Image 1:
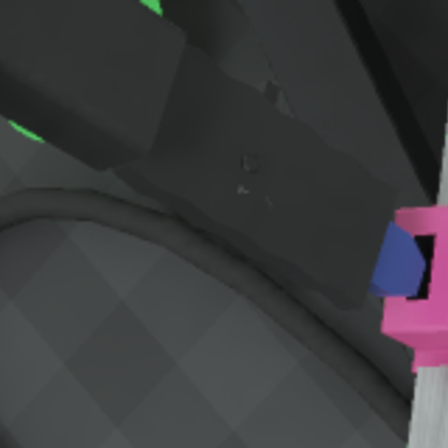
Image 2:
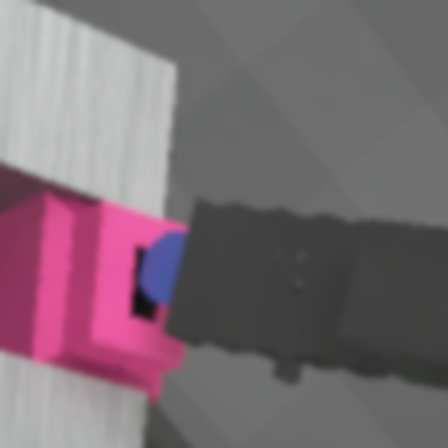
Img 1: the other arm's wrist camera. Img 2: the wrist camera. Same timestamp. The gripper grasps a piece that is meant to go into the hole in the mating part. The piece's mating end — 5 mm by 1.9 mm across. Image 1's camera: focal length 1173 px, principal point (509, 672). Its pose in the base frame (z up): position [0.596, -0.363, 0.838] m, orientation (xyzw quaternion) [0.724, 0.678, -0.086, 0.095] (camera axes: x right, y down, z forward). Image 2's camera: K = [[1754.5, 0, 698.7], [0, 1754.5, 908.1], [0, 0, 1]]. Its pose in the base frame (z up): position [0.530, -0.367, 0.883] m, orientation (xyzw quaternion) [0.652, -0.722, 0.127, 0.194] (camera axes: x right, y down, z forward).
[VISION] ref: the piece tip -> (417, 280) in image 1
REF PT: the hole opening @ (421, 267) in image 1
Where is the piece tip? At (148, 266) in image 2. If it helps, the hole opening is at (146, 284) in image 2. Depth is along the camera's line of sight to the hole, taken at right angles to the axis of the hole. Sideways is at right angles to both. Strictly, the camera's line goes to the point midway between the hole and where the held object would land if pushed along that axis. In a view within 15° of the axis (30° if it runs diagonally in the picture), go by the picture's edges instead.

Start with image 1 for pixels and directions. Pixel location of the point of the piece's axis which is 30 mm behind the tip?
(61, 53)
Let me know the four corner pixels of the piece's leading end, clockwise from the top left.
(417, 265), (425, 264), (416, 295), (408, 296)
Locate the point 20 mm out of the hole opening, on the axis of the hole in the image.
(249, 164)
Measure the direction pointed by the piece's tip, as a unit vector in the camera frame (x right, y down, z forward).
[0.68, 0.24, 0.69]
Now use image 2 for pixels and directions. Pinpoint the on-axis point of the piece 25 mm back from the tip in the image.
(398, 304)
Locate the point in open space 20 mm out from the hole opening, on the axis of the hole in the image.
(279, 236)
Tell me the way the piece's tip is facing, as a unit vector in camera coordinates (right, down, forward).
[-0.81, -0.29, 0.51]
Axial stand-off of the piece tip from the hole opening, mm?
0 mm
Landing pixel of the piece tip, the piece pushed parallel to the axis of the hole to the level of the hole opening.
(146, 267)
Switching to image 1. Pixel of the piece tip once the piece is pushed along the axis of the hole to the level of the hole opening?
(420, 282)
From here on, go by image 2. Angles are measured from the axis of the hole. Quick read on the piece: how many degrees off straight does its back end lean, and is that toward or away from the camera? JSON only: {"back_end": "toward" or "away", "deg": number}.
{"back_end": "away", "deg": 8}
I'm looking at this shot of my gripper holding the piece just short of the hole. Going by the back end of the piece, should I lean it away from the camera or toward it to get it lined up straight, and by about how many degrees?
Toward the camera, 8°
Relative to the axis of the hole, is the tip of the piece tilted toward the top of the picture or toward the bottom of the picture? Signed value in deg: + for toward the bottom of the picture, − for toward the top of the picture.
-17
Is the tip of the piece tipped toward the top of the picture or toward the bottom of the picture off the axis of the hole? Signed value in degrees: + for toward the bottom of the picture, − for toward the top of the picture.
-17
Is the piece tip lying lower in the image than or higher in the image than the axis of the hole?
Higher
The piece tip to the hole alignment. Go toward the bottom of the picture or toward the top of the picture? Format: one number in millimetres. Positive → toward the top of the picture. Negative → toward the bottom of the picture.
-1
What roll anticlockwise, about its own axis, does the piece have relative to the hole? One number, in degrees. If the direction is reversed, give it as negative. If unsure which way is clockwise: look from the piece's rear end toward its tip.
-5
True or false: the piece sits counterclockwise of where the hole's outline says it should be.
False.
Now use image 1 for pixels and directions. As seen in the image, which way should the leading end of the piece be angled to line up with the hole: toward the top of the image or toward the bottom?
top
